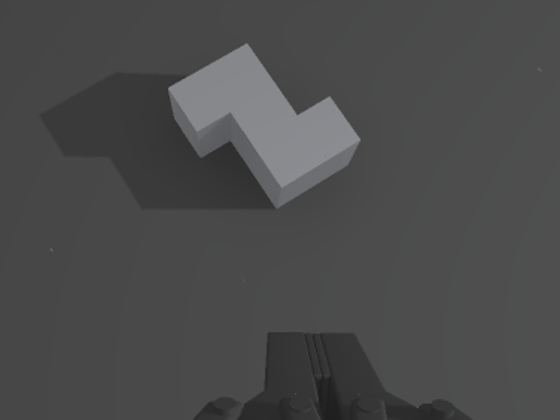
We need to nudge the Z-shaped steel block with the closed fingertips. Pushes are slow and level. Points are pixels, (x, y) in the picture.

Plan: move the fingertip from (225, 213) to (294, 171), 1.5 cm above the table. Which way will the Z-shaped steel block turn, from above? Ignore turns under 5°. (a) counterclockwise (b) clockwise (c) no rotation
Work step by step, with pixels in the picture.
In the picture, it goes mostly right.
The center of mass is at (262, 128).
The push's line passes below the center of mass.
Pushing right, below the center of mass, turns it counterclockwise.
Answer: a
